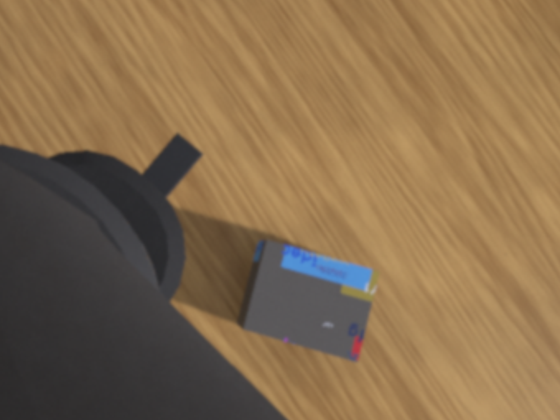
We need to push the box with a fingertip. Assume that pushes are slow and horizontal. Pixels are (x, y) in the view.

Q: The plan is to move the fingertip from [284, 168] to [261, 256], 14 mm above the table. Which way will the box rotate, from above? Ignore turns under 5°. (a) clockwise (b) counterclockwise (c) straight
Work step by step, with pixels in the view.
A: In the view, it goes mostly down.
The center of mass is at [305, 298].
The push's line passes left of the center of mass.
Pushing down, left of the center of mass, turns it counterclockwise.
Answer: b
